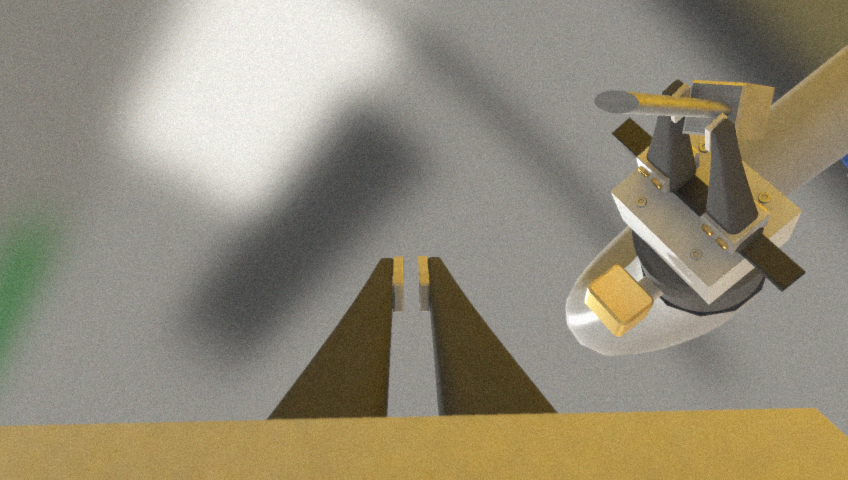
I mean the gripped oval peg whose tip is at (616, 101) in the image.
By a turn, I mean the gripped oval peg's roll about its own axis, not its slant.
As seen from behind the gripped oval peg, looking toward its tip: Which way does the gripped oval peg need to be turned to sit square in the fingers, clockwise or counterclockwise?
counterclockwise
